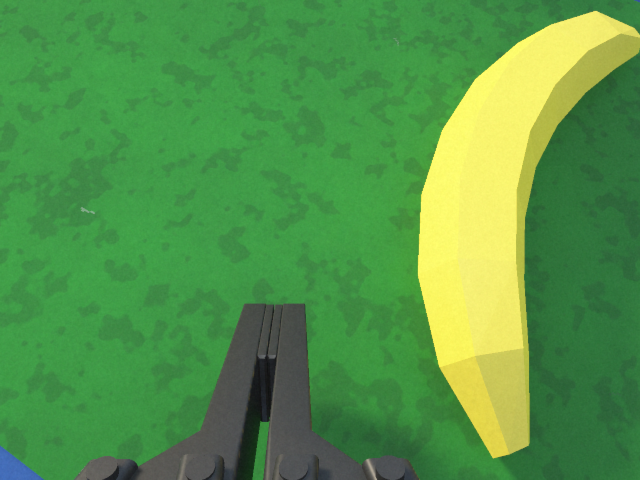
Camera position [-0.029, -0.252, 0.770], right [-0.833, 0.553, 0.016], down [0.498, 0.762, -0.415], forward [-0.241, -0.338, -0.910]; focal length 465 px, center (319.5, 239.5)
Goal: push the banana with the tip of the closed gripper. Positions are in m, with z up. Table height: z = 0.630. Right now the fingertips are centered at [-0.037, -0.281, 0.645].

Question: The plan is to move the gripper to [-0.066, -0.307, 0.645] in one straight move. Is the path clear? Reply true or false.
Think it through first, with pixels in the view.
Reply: Path of the gripper's tip: [275, 334] to [313, 212]
Height above the table: 0.015 m to 0.015 m
Nothing is in the way.
Answer: true
